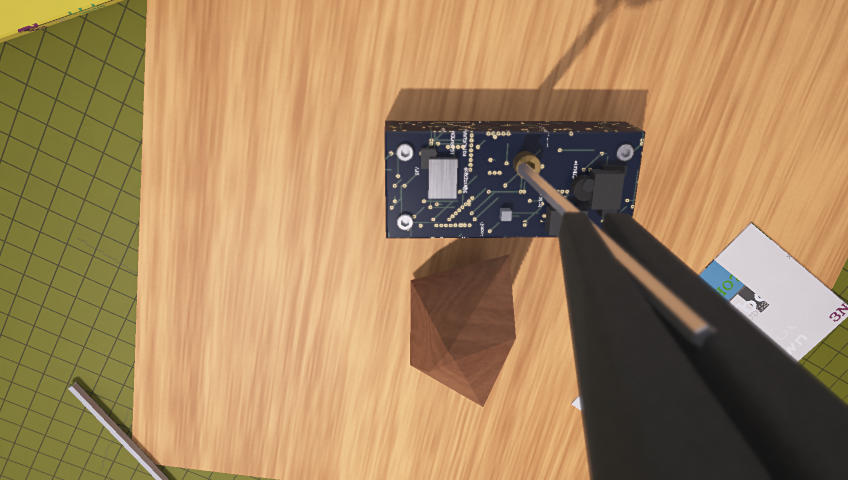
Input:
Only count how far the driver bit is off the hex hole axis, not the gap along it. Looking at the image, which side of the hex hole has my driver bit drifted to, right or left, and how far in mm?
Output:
Left, 2 mm

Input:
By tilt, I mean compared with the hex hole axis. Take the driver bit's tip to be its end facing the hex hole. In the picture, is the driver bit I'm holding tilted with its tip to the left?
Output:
Yes

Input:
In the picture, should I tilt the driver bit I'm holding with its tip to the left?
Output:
No

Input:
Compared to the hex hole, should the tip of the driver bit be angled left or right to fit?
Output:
Right.

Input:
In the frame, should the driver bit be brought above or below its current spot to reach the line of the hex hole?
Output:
Below

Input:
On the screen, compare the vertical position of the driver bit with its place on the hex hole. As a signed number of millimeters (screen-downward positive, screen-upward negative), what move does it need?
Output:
+1 mm
